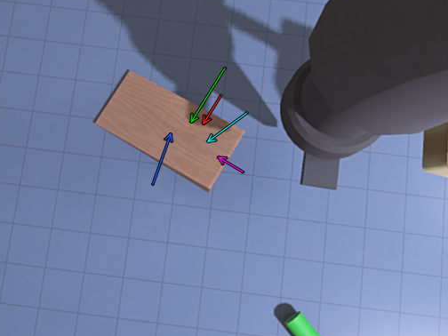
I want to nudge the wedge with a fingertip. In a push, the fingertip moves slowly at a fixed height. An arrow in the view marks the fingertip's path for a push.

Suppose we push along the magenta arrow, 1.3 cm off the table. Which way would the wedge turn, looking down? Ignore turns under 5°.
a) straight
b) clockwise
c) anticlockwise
a
